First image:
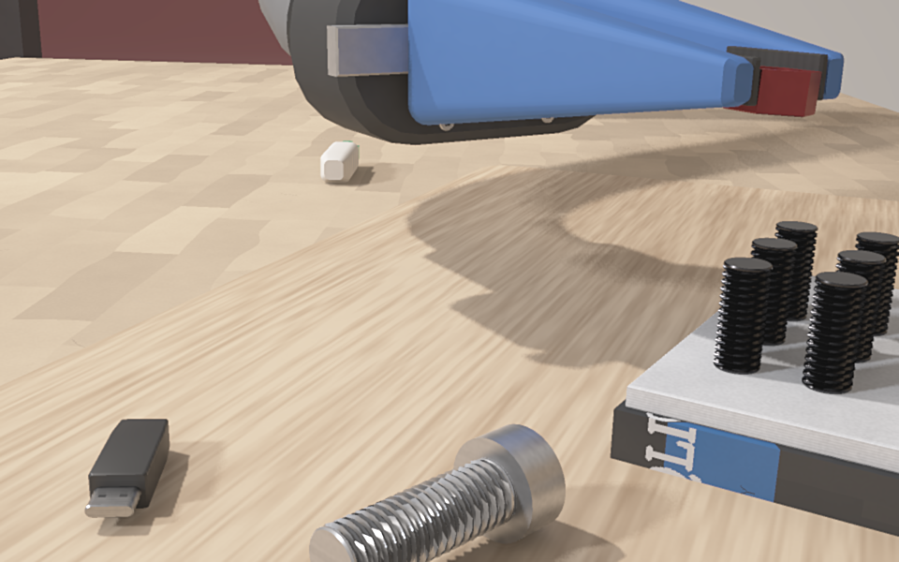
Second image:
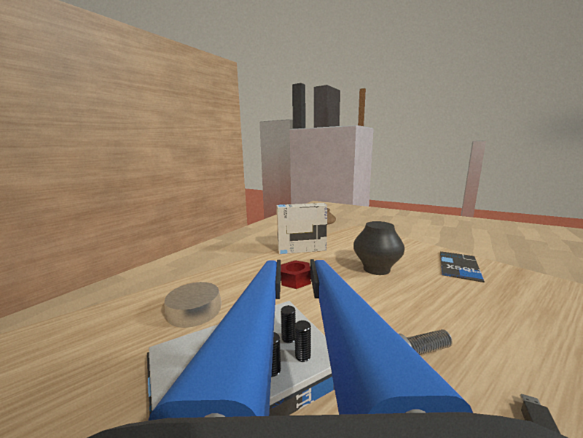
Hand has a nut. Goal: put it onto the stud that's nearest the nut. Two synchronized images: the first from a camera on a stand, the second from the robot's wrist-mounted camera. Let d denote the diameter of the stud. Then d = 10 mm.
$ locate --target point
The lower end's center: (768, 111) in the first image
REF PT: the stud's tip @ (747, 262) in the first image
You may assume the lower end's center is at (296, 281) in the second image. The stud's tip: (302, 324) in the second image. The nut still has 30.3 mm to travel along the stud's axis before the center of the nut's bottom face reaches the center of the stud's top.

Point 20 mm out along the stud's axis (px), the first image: (758, 165)
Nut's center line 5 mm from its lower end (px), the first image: (772, 86)
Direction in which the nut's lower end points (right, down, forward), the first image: [-0.07, 0.96, 0.26]
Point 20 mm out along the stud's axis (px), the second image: (302, 295)
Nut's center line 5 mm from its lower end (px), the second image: (295, 272)
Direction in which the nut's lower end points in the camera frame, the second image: [0.07, 0.96, 0.26]
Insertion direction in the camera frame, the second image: [0.02, 0.96, 0.26]
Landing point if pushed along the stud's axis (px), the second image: (296, 327)
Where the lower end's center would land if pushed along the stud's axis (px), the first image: (751, 258)

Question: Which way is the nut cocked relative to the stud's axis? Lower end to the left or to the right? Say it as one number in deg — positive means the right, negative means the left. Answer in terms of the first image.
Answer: -2.1

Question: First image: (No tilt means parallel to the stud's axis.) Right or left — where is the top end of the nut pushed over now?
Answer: It is pushed over to the right.

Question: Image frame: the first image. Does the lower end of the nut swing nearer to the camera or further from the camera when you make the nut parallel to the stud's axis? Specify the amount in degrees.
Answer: Further, 2.1 degrees

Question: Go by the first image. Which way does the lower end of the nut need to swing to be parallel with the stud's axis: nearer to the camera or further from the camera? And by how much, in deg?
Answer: Further, 2.1 degrees

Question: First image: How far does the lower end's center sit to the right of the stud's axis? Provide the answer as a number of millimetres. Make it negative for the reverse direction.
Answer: 0.7

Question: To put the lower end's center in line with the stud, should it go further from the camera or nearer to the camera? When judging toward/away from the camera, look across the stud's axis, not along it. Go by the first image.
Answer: Nearer

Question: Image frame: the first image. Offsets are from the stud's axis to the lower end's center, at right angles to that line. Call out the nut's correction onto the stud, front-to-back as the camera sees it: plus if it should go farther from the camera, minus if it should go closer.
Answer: -4.2 mm
